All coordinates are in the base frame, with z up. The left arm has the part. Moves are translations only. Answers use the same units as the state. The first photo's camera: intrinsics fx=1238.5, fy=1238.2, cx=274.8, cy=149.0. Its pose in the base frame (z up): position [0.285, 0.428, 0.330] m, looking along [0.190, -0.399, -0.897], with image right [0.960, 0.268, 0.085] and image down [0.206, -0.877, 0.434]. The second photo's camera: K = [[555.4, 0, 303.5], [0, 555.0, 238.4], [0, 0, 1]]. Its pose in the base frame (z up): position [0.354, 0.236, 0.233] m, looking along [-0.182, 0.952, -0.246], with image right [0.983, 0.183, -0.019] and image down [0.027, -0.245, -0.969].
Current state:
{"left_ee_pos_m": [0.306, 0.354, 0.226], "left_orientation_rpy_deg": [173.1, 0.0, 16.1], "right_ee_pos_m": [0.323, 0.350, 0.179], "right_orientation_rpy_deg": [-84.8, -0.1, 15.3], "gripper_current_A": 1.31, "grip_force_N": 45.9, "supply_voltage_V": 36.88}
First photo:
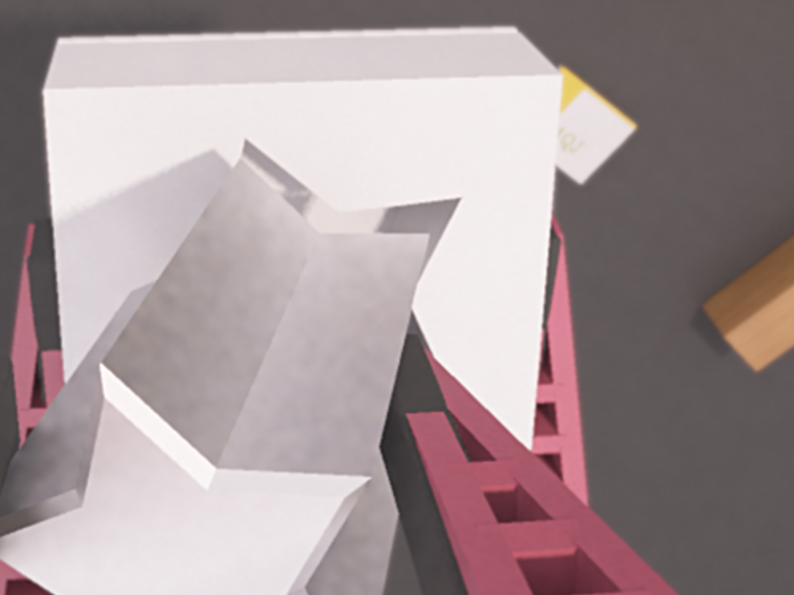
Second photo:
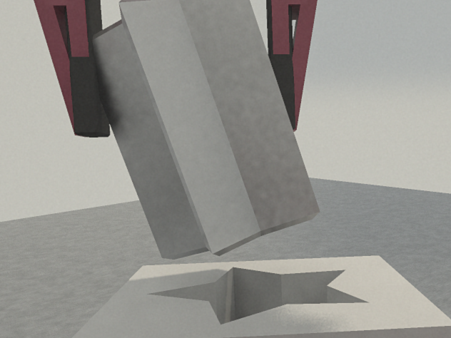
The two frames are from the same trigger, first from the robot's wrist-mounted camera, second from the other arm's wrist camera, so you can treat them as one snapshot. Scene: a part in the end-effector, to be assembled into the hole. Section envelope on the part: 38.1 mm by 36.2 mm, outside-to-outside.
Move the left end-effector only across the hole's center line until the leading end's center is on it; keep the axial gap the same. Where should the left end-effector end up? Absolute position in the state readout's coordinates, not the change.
[0.310, 0.349, 0.227]

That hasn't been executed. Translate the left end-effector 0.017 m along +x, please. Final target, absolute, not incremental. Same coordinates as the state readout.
[0.323, 0.354, 0.226]

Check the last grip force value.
45.9 N
